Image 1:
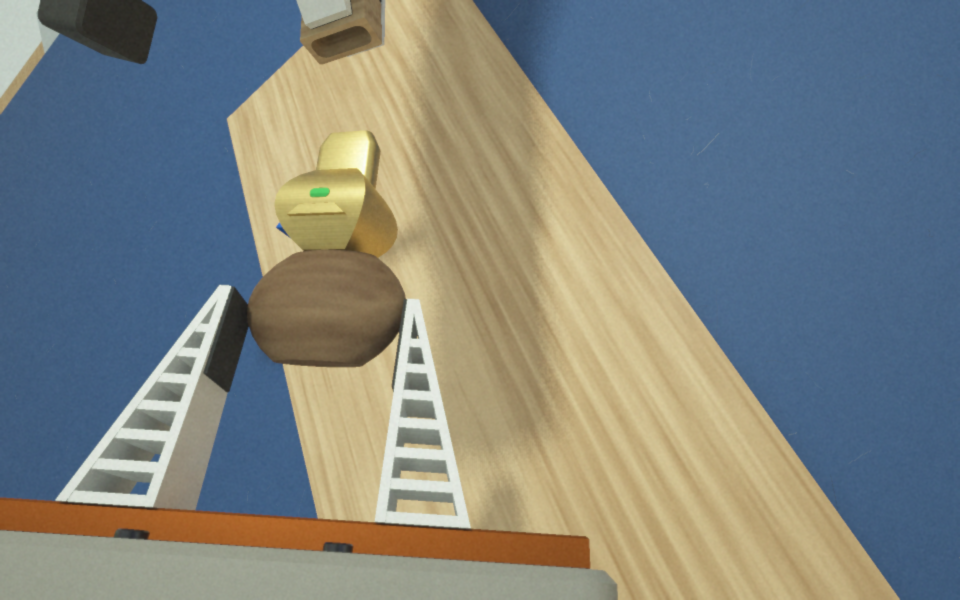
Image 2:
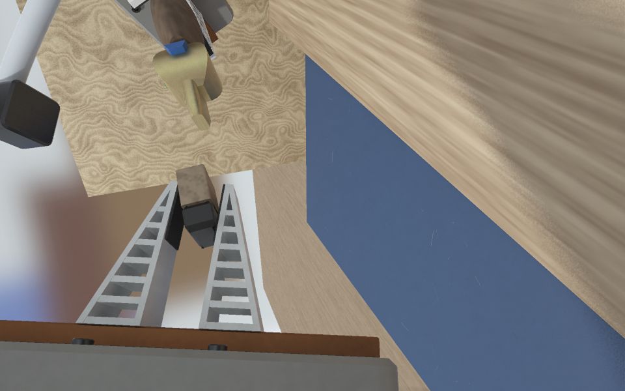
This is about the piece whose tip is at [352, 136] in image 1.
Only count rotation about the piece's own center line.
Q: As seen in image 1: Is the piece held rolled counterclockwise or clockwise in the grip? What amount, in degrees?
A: 14° counterclockwise
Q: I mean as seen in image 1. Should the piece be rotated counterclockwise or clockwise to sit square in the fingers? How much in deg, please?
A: 14° clockwise
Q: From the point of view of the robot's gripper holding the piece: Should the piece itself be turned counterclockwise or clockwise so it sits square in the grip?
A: Clockwise
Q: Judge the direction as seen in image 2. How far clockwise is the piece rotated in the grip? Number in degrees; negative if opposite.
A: +14
